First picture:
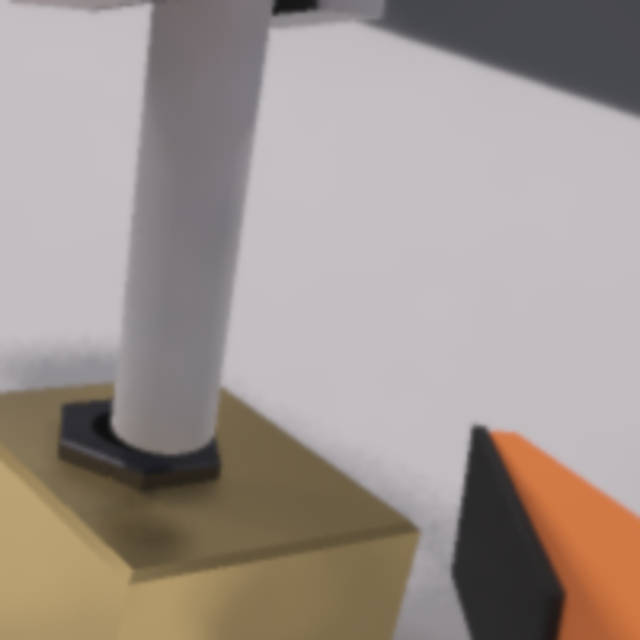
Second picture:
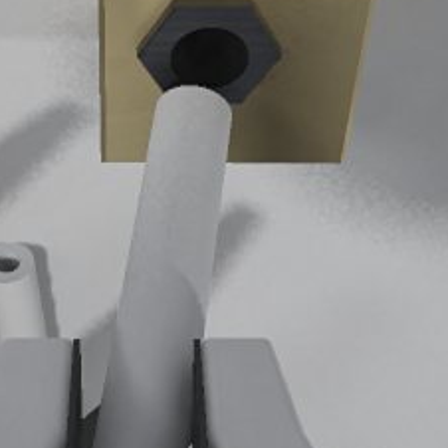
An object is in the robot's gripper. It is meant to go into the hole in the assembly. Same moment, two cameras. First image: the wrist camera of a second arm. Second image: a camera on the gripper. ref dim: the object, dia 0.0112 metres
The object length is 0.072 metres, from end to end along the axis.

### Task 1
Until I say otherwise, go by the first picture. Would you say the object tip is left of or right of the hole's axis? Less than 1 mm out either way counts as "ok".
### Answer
Right
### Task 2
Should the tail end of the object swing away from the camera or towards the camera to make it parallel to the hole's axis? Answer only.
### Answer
Away
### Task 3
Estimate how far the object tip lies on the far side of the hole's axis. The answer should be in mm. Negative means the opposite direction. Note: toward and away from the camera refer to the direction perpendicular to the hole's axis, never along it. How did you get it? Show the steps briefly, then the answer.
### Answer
The first picture: tip at (163, 425), hole at (140, 431)
The second picture: tip at (193, 113), hole at (209, 58)
Let g be the gap along the axis, d the offset away from the first picture's camera, and s the offset to the right in the first picture
s ≈ 2.4 mm
In the first picture it looks 1.1 mm out along the axis: 0.91 g + 0.4 d = 1.1
In the second picture it looks 7.7 mm out along the axis: 0.64 g - 0.56 d + 0.53 s = 7.7
Solving: g = 4.2 mm, d = -6.7 mm
Answer: -6.7
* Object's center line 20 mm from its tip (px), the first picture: (182, 261)
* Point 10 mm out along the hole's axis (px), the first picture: (155, 351)
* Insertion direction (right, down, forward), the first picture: [-0.18, 0.92, 0.35]
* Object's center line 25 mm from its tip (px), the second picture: (172, 249)
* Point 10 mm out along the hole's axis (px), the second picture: (212, 104)
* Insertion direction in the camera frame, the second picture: [0.00, -0.70, 0.71]
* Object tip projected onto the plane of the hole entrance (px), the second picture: (192, 94)
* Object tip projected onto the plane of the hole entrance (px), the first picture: (156, 459)
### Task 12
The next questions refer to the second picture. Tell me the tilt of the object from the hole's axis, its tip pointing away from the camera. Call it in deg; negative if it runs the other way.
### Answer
-4
